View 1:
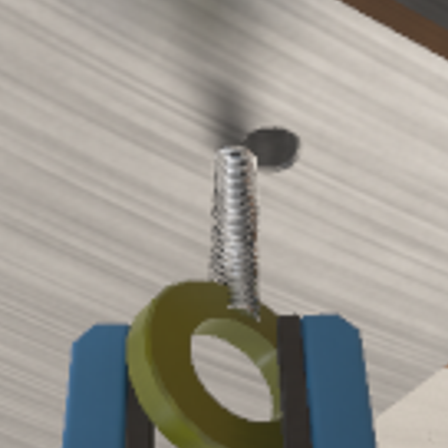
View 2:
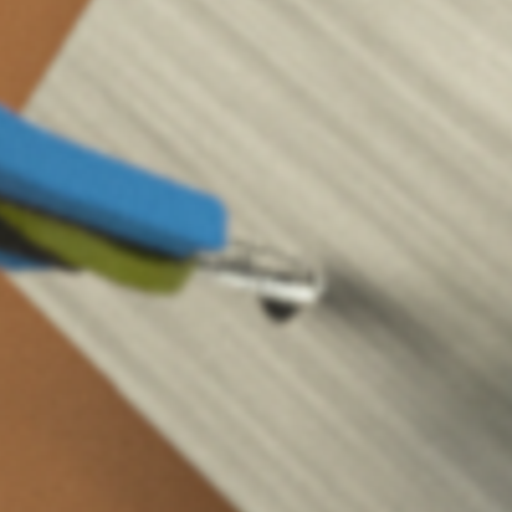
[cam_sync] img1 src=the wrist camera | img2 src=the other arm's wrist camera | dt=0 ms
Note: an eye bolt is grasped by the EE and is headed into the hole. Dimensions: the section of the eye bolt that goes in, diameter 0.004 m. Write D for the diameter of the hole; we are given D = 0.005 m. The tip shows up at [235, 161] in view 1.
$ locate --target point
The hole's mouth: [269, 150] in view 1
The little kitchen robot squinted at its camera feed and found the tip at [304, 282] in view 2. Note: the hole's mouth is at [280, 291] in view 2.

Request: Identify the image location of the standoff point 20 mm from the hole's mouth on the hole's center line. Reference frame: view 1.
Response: [285, 323]
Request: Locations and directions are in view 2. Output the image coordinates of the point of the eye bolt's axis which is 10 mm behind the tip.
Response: [224, 259]
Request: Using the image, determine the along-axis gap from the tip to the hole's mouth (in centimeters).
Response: 0.07
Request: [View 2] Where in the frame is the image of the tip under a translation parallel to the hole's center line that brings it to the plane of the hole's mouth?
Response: [309, 284]
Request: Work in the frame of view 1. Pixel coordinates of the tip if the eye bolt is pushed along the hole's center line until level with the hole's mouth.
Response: [234, 156]
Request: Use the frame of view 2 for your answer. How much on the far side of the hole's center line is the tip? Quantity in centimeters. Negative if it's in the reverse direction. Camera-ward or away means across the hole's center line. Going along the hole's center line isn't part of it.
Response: -0.28
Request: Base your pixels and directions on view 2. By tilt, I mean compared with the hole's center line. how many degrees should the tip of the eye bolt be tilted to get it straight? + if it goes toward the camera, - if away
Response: +3°
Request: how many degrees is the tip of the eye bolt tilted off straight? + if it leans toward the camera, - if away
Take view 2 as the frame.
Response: -3°
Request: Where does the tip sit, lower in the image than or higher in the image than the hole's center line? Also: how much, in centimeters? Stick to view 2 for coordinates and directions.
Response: 0.14 cm higher
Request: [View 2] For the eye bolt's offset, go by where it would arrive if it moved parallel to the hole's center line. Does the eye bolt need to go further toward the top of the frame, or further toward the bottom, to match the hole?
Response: Further toward the bottom
